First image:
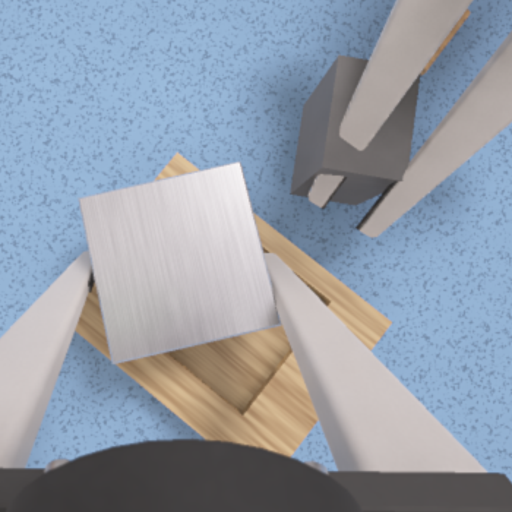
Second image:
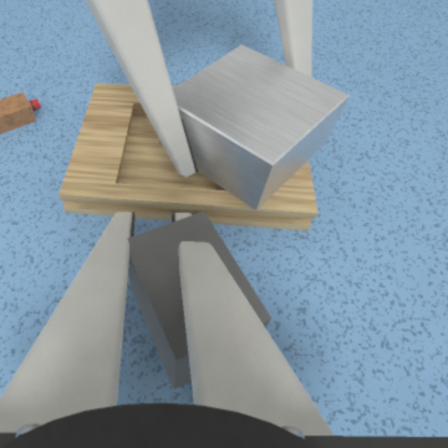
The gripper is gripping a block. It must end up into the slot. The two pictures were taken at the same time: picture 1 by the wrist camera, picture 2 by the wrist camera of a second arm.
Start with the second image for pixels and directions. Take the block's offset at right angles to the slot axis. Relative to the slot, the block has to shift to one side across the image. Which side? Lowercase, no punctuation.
left

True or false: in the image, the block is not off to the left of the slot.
True

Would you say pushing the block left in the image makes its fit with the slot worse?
No

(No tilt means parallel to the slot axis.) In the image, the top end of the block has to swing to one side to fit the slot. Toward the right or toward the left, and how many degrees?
Toward the left, 2°

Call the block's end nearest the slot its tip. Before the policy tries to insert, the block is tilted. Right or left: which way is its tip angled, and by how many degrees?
Left, 2 degrees

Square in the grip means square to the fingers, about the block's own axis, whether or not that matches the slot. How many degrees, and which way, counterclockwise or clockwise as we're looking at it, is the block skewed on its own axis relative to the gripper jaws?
13 degrees counterclockwise

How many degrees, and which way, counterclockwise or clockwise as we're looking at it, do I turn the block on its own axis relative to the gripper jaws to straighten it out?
13 degrees clockwise

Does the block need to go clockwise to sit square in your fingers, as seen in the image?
Yes
